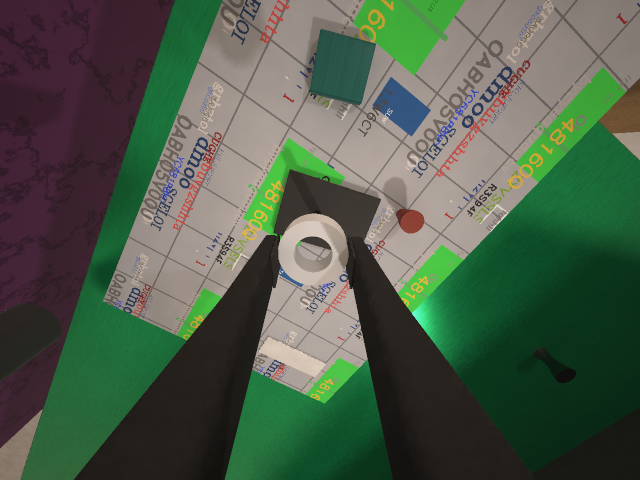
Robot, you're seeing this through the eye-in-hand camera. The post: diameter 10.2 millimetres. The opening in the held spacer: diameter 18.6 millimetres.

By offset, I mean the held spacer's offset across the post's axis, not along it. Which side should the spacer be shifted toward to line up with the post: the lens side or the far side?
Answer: the far side
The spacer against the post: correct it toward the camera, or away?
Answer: away
